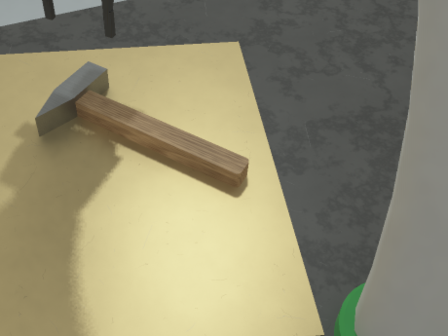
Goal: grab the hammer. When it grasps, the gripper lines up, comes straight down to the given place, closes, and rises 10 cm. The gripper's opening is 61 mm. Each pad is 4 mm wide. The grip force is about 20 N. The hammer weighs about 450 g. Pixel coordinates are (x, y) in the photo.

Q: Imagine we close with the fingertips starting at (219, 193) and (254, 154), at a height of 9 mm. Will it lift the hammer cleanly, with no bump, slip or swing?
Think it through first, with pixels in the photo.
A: Way in: clear.
The fingers overlap it by 11 mm from their tips.
Width at the pads: 23 mm
Once gripped, the pads press on it head-on.
Weight: about 450 g
Center of mass: (84, 99), 183 mm horizontally from the middle of where it's gripped
That's more twist than the pads can resist.
Answer: No.
